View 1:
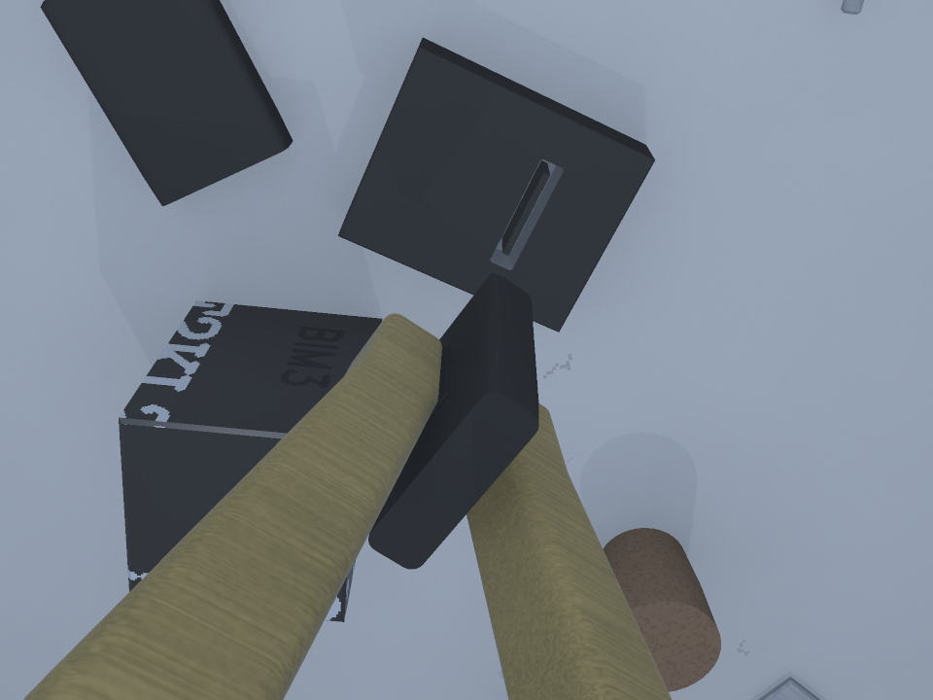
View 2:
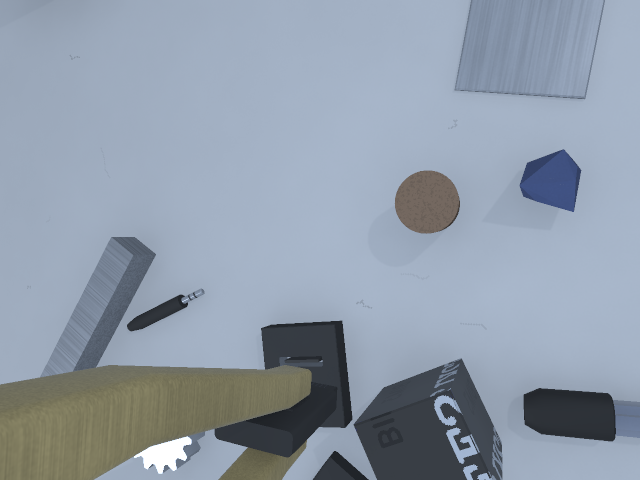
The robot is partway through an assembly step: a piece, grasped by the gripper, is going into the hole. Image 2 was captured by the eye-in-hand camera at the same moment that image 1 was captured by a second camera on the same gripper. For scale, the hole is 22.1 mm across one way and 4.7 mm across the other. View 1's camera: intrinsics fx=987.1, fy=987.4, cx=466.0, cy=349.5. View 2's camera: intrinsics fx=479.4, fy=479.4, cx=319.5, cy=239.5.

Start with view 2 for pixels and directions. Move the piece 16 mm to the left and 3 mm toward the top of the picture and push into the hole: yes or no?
No. Turn the piece 11° anticlockwise, as seen from its tail end. Then make that move, and guide it straight in.
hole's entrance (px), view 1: [526, 216]
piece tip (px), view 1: [464, 327]
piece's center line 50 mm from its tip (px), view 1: [450, 484]
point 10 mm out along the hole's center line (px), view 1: [528, 233]
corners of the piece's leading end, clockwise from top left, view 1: [492, 271], [513, 285], [438, 380], [417, 366]
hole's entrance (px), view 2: [300, 361]
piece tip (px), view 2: [312, 387]
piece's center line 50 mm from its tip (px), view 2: [252, 435]
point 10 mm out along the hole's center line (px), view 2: [292, 366]
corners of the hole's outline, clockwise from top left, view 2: [279, 357], [321, 356], [323, 366], [280, 367]
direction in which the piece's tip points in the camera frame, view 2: [0.36, -0.02, 0.93]
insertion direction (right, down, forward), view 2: [0.35, 0.01, 0.94]
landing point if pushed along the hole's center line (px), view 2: [332, 372]
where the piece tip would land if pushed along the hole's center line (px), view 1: [466, 274]

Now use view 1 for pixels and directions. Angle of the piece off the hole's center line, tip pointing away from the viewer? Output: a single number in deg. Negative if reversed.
2

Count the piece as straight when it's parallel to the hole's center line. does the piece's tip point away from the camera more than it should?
yes
